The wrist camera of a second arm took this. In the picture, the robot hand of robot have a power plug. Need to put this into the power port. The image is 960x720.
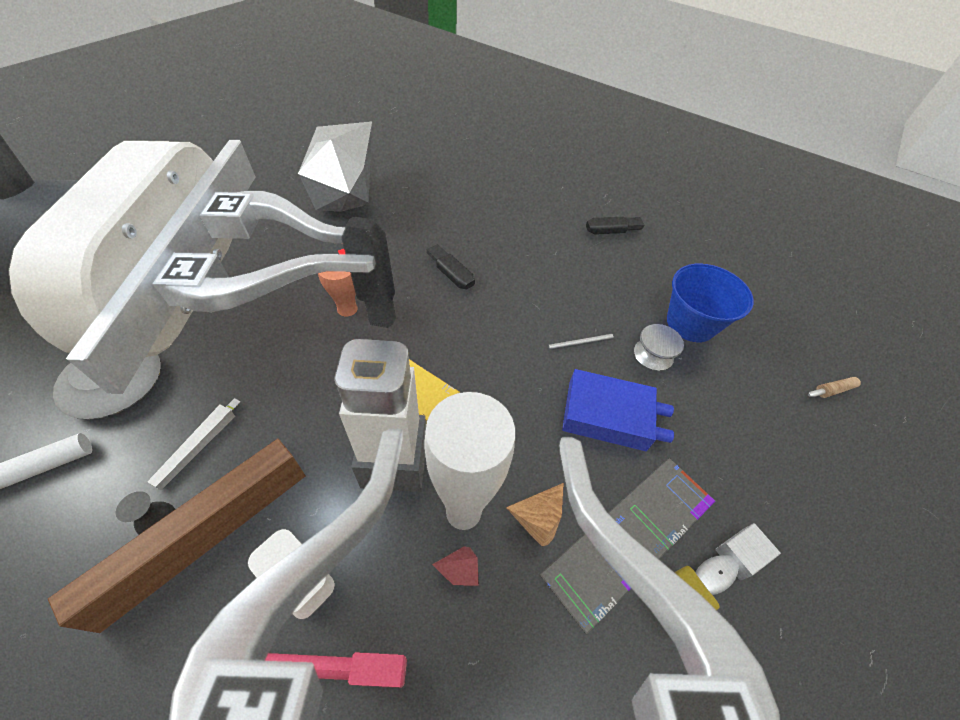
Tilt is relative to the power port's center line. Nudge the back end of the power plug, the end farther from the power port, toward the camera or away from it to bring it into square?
Toward the camera

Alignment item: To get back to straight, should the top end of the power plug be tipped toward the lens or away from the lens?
The top end should be tipped 2° toward the lens.

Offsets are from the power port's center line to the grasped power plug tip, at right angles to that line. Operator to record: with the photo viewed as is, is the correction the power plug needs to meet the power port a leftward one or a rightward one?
Leftward

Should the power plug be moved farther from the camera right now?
No

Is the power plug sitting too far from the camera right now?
Yes

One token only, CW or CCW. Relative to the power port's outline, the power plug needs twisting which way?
CCW

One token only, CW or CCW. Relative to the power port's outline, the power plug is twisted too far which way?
CW

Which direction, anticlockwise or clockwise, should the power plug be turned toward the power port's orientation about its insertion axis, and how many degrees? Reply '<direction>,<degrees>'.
anticlockwise,9
